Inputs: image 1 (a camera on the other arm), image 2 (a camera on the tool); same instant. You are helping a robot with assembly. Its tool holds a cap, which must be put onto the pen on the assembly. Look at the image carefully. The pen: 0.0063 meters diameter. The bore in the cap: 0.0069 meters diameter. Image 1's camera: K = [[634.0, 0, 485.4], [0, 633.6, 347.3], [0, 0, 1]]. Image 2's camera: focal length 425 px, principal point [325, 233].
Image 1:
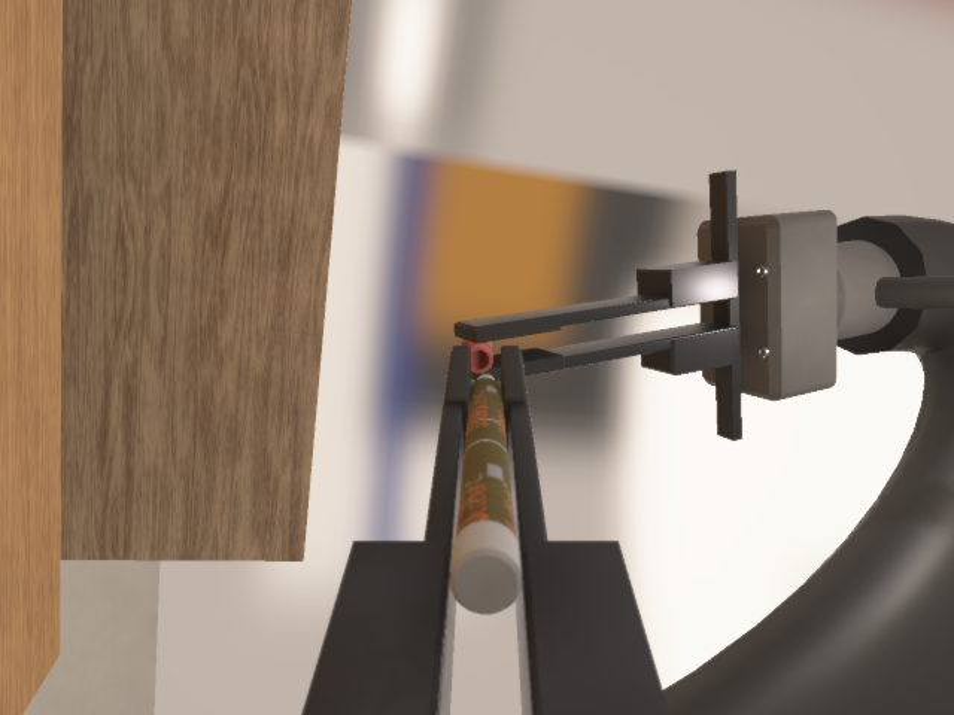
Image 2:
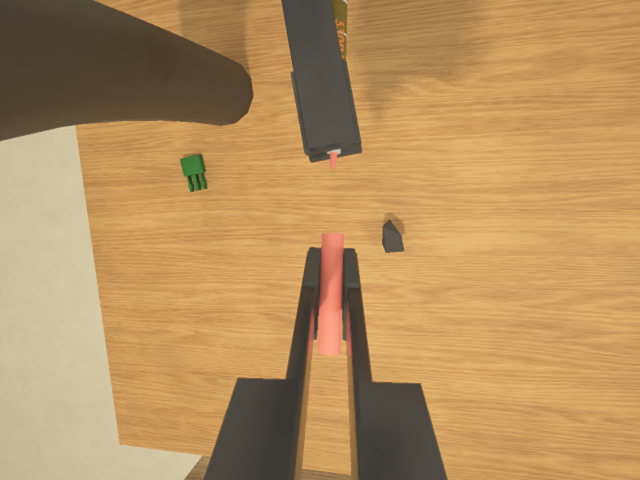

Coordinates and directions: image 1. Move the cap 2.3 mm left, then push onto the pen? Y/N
No. That move goes the wrong way. Shift the cap 2.3 mm right. Then push it straight on.
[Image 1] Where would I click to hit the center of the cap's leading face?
[479, 360]
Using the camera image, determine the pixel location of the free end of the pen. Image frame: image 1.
[485, 378]
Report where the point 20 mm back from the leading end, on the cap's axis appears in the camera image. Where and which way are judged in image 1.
[479, 349]
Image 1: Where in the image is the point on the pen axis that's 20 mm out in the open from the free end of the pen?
[485, 365]
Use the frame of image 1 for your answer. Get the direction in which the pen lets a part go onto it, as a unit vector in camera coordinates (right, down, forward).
[0.00, 0.18, -0.98]
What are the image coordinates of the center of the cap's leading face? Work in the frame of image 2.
[332, 233]
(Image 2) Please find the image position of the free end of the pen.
[333, 168]
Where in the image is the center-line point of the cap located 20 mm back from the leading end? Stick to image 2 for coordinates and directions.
[331, 280]
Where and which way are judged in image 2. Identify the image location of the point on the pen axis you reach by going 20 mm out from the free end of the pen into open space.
[331, 216]
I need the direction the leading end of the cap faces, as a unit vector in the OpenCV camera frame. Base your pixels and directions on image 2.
[0.03, -1.00, 0.04]
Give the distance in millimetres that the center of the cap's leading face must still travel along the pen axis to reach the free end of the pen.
27.1 mm
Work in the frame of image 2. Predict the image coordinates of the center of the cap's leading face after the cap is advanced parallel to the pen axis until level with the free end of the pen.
[334, 170]
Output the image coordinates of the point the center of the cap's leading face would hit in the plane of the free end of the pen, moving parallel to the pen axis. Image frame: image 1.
[478, 377]
